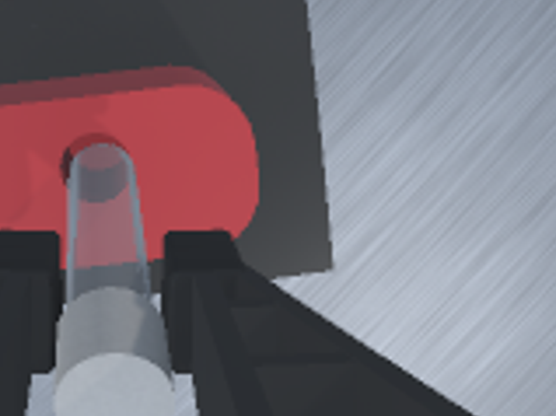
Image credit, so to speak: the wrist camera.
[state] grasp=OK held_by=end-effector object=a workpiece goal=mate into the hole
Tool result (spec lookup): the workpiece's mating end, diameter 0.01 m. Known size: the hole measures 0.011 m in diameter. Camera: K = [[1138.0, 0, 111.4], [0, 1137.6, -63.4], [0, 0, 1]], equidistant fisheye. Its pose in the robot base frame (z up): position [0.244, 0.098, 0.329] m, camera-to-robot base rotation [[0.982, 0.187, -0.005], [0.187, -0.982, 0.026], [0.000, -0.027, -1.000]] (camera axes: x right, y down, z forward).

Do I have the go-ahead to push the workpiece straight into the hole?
Not yet. Swing the workpiece's tail end 11° up in the image, pivoting on its tip. Shift the workpiece 1.0 mm left. Then slide it straight in.
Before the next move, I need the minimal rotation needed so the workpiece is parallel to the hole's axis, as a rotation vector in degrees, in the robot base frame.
[-10, -4, 0]
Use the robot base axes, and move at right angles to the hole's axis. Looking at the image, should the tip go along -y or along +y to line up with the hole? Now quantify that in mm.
+y, 0.1 mm
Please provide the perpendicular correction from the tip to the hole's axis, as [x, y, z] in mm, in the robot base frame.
[-1.0, 0.1, 0.0]
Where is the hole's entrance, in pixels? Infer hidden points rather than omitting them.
[95, 168]
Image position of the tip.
[102, 172]
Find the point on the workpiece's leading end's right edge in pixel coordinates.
[131, 171]
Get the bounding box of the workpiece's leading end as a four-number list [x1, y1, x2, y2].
[72, 144, 131, 199]
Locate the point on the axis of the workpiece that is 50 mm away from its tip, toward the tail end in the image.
[110, 331]
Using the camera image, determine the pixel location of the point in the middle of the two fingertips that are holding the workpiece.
[111, 276]
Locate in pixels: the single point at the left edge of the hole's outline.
[60, 167]
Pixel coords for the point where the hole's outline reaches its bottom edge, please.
[96, 202]
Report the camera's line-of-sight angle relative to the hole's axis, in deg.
10°
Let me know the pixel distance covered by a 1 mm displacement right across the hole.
6.5
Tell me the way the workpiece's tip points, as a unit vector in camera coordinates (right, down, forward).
[-0.03, -0.16, 0.99]
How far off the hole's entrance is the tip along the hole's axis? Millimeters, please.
Can't tell exactly when looking along the axis: probably 0 to 13 mm. A side view would help.
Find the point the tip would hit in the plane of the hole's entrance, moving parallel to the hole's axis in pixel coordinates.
[102, 169]
